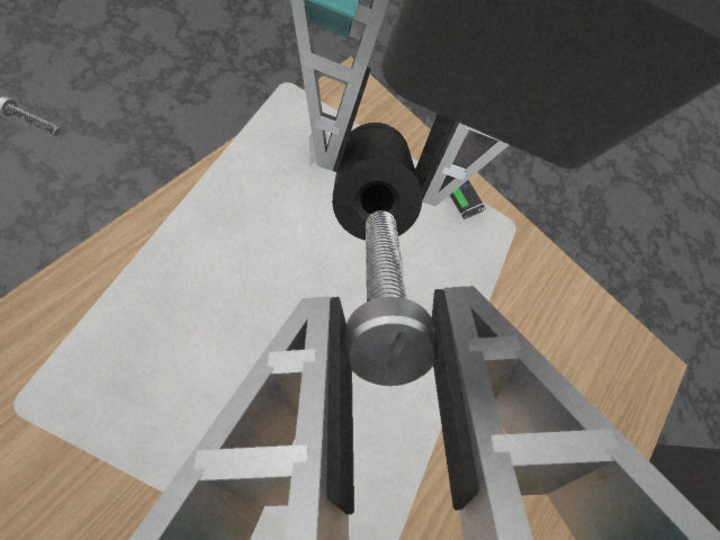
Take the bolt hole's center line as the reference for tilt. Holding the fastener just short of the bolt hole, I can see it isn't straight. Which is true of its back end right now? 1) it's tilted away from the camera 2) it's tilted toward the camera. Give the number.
2
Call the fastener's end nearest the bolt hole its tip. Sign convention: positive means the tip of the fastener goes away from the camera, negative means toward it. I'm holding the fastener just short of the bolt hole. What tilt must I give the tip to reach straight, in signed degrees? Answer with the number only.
-2
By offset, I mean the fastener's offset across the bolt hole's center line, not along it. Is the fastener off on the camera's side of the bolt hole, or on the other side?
the other side
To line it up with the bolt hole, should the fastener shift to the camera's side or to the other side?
the camera's side
